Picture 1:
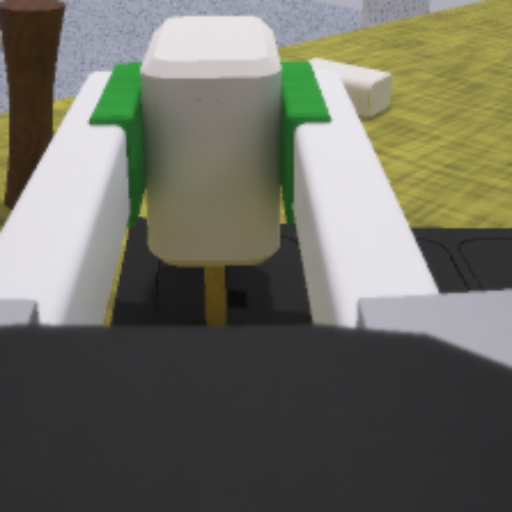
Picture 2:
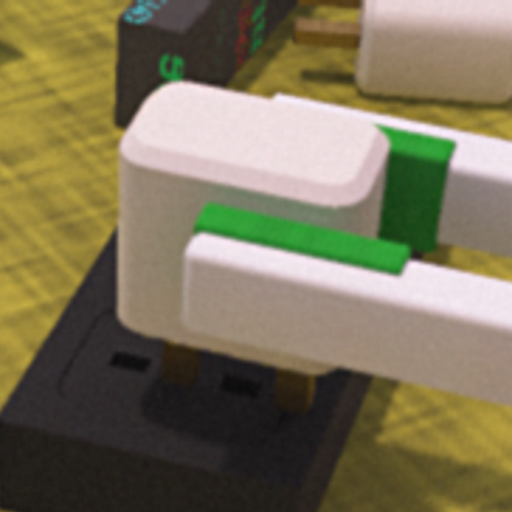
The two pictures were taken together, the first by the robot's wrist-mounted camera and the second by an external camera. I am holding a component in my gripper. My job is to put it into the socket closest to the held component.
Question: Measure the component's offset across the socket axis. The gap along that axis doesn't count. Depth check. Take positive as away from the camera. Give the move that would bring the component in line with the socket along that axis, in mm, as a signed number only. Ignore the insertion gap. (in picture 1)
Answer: +11.5
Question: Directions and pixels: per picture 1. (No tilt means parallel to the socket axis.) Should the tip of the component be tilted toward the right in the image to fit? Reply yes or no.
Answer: no
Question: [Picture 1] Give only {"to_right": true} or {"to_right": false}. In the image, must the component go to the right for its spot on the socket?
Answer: {"to_right": true}
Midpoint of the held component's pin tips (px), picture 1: (216, 293)
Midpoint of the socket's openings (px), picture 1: (233, 273)
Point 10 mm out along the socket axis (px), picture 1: (236, 234)
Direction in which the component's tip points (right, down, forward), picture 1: [0.00, 0.96, 0.27]
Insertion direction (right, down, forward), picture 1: [-0.07, 0.96, 0.27]
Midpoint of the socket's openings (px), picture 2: (184, 372)
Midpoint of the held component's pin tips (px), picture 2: (236, 392)
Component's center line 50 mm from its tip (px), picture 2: (253, 163)
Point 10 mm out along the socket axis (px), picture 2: (187, 329)
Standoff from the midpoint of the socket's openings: 1.2 mm
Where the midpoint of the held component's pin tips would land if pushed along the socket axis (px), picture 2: (235, 397)
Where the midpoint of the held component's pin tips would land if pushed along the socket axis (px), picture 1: (216, 298)
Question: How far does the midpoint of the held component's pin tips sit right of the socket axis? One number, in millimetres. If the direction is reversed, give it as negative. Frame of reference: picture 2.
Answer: +10.0
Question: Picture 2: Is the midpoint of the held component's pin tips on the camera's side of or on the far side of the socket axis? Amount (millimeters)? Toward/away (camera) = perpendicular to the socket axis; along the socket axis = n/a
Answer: Camera's side, 6.6 mm
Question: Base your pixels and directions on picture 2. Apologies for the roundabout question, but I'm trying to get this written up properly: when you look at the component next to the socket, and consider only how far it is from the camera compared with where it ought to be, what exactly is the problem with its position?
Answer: It's too close to the camera
